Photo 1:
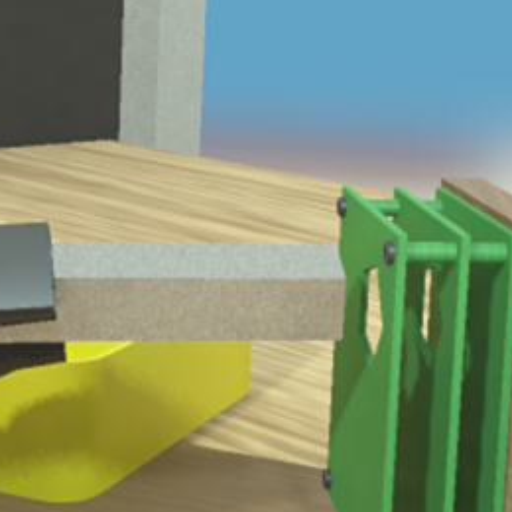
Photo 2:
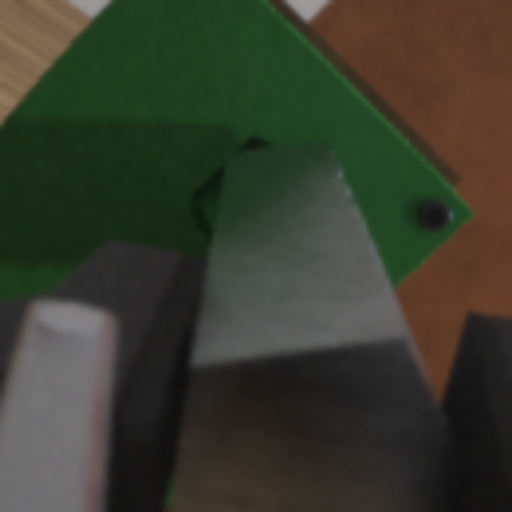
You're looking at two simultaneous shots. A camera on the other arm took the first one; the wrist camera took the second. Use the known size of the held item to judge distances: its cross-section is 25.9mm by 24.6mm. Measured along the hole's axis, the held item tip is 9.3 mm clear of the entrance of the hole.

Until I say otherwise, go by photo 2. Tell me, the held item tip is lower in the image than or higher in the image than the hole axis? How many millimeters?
2.9 mm higher
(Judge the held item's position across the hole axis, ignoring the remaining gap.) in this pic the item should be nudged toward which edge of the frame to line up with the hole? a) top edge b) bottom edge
b
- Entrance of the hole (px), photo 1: [369, 313]
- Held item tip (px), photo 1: [335, 297]
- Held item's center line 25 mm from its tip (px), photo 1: [240, 296]
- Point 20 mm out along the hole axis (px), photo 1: [294, 313]
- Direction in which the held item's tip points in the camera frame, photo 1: [0.98, 0.03, 0.21]
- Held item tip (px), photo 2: [285, 211]
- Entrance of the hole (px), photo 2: [265, 215]
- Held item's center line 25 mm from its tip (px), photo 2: [290, 252]
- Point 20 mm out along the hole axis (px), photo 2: [266, 245]
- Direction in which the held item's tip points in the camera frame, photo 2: [-0.09, -0.44, 0.89]
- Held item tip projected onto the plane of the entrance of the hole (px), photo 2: [284, 199]
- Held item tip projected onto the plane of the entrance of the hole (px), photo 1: [370, 297]
